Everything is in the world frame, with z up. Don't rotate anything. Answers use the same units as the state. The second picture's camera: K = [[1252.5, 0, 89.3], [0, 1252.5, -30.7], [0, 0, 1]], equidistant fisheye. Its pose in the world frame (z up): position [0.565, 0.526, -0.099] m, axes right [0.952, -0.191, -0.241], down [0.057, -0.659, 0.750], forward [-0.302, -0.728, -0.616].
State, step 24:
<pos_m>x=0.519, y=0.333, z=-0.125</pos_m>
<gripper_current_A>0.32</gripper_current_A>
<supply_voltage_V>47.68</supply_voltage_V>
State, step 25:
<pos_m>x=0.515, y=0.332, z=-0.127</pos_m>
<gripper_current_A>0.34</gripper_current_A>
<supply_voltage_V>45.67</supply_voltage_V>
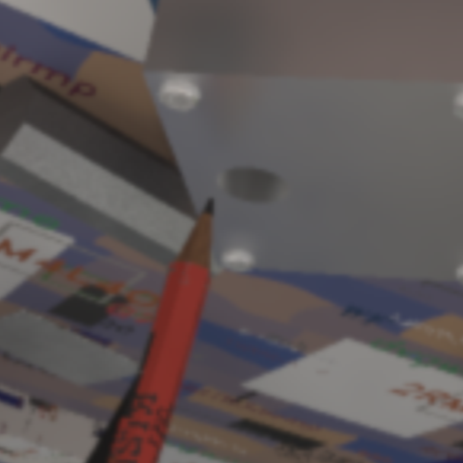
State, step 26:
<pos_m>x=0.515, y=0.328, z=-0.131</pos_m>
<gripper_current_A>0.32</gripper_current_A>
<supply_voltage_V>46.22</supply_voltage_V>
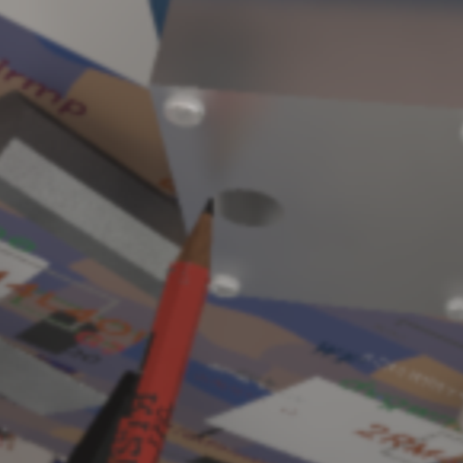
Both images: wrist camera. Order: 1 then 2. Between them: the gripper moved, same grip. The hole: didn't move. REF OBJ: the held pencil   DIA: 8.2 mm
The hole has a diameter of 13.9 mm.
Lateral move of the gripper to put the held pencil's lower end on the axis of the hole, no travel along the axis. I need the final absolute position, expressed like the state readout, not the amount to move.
x=0.521, y=0.323, z=-0.131

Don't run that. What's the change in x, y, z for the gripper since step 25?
x=0.000, y=-0.004, z=-0.004
